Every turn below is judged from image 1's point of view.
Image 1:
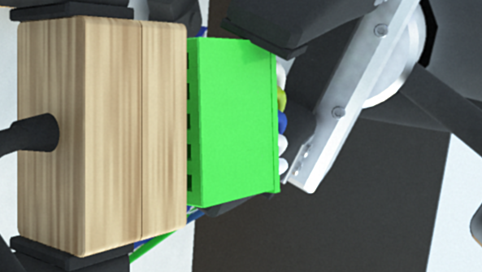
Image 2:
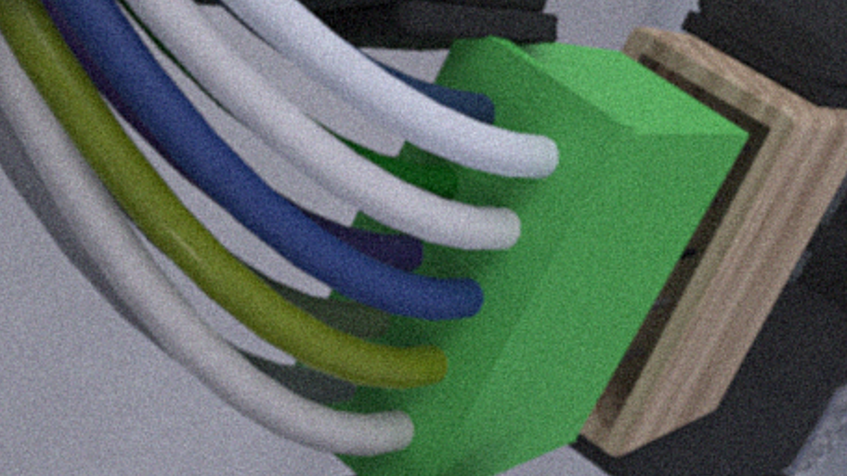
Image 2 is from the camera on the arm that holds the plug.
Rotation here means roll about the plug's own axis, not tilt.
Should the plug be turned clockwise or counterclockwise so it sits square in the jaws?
clockwise
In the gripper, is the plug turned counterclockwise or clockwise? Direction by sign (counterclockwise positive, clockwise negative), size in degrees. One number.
31
